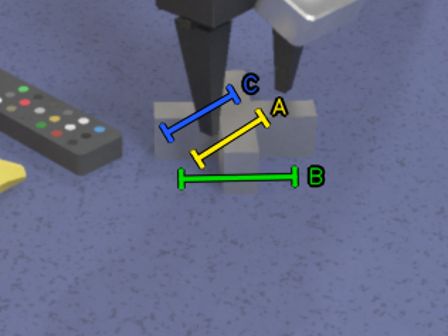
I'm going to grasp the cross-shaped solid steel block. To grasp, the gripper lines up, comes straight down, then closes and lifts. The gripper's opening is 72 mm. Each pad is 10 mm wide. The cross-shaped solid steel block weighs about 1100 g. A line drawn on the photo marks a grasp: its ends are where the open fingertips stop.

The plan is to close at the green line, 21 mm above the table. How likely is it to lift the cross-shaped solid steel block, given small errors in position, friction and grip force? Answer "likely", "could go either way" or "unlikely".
unlikely
